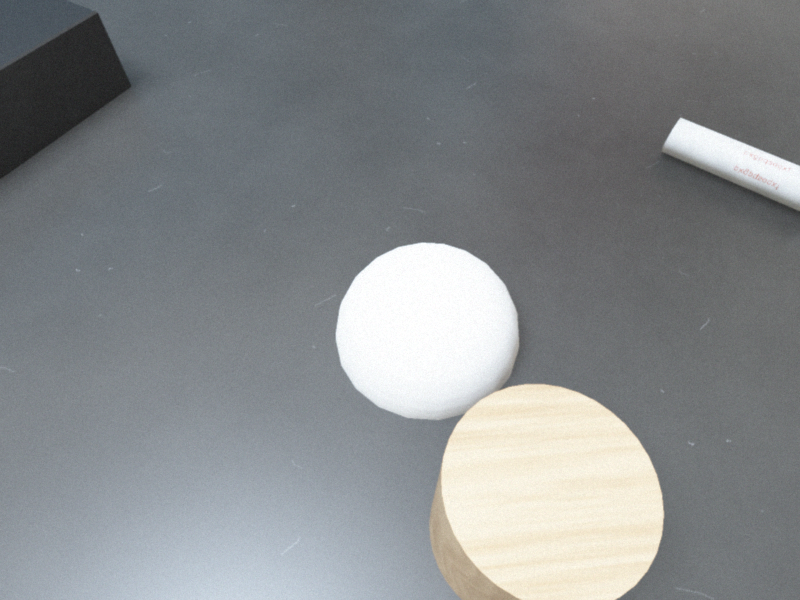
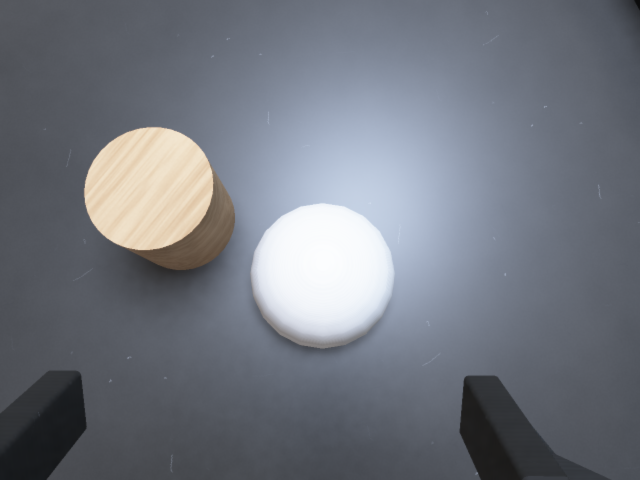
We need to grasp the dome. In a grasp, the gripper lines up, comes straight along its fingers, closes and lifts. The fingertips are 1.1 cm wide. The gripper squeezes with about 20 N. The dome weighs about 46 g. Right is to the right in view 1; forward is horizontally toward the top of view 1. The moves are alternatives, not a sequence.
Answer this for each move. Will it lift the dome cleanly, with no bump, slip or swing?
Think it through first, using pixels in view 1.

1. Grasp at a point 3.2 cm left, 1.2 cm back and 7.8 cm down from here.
Open fingertips: (378, 179) and (555, 330)
Their height above the table: 3.9 cm
Way in: clear.
Between the pads: nothing. They close 0.7 cm short of it.
Answer: No

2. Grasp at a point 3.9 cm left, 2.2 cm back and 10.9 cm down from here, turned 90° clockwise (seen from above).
Open fingertips: (341, 395) and (508, 268)
Their height above the table: 0.8 cm
Way in: clear.
The fingers overlap it by 2.5 cm from their tips.
Width at the pads: 6.2 cm
Once gripped, the pads press on it about 20° from head-on.
Weight: about 46 g
Center of mass: (428, 315)
The pads can hold that.
Answer: Yes
